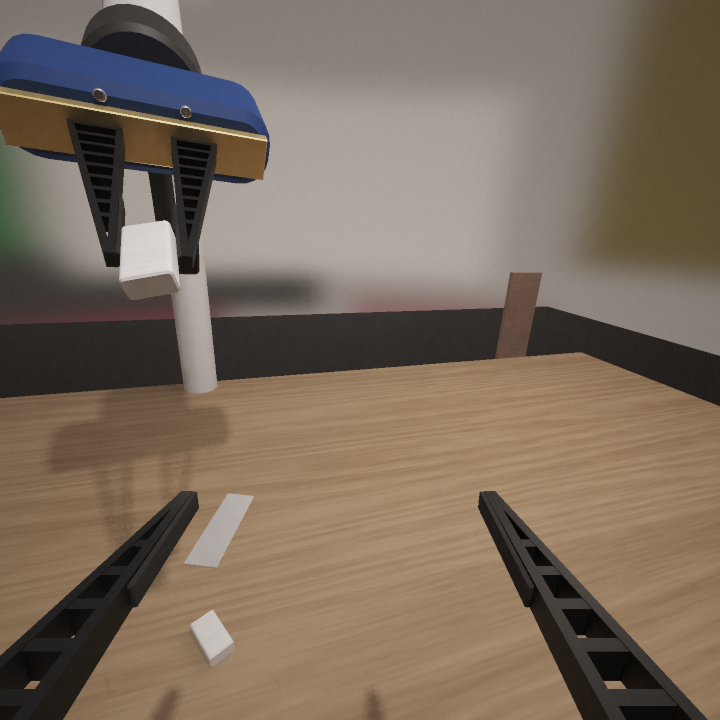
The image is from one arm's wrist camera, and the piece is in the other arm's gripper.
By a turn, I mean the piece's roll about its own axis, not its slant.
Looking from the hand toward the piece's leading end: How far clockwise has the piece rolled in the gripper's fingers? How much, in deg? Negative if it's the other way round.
16
